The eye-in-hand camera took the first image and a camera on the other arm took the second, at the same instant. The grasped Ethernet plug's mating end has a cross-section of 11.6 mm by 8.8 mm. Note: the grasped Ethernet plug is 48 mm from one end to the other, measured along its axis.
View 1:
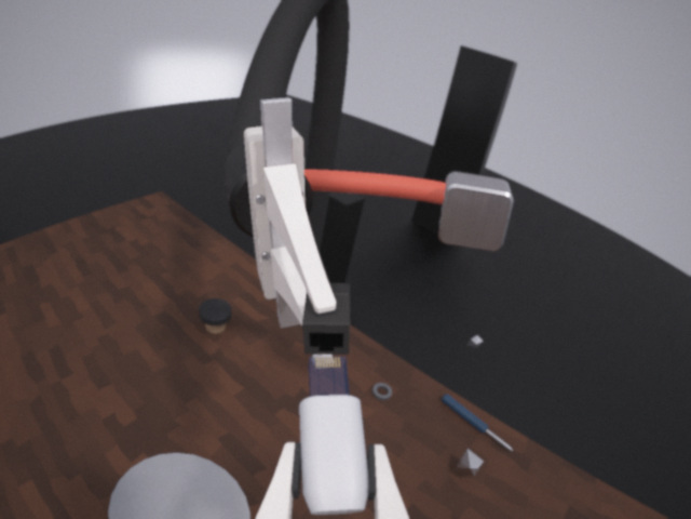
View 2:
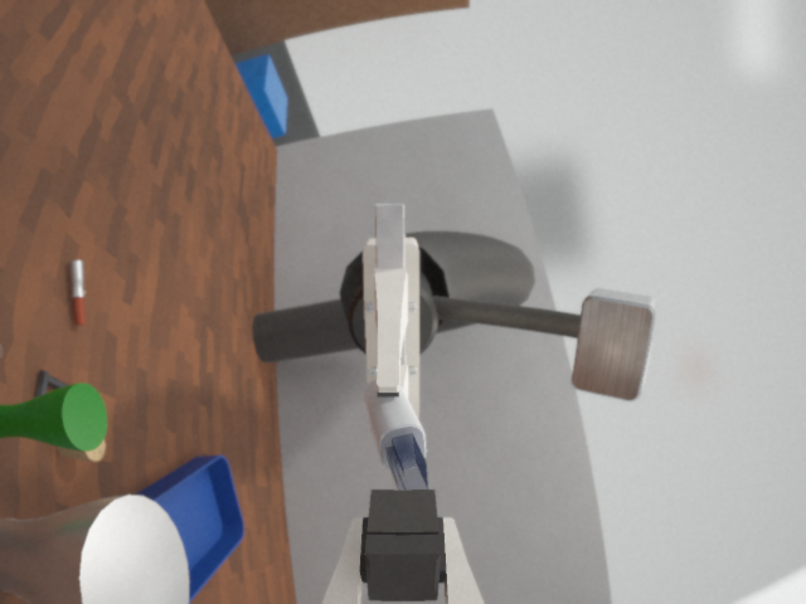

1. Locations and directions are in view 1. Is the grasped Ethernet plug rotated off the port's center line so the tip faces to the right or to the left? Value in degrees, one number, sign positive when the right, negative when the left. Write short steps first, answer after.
Tip at (326, 360)
30 mm back along its center line: (332, 450)
If it were straight, that would be at (322, 441)
The difference has a component of 10.7 px to the right
At about 3.58 px/mm, that's 10.7 / 3.58 = 3.0 mm
Its back end leans asin(3.0 / 30) = 6° that way, so its tip points to the left
Final answer: -6
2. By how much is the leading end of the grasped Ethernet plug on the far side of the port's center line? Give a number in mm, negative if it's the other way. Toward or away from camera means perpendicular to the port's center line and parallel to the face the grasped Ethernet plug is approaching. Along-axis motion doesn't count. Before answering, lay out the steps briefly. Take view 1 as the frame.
View 1: tip at (326, 360), port at (326, 340)
View 2: tip at (416, 480), port at (403, 513)
Let g be the gap along the axis, d the offset away from view 1's camera, and s the offset to the right in view 1
s ≈ 0.5 mm
In view 1 it looks 6.7 mm out along the axis: 0.71 g + 0.7 d = 6.7
In view 2 it looks 3.8 mm across the axis (right is positive): -1.0 d - 0.05 s = 3.8
Solving: g = 13.2 mm, d = -3.8 mm
Final answer: -3.8
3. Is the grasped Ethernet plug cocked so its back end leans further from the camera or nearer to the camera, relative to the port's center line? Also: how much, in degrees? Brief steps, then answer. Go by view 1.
If it were straight, the grasped Ethernet plug would be seen about 48° from end-on
It's seen about 63° from end-on
Its back end leans 63 - 48 = 15° further from the camera, so its tip points nearer to the camera
Final answer: 15° further
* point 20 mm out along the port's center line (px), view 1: (323, 384)
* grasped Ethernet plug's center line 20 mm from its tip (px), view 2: (399, 440)
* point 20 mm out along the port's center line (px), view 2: (403, 469)
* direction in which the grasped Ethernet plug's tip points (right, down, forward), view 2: [0.25, 0.33, -0.91]
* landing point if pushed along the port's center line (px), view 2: (417, 511)
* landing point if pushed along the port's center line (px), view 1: (328, 332)
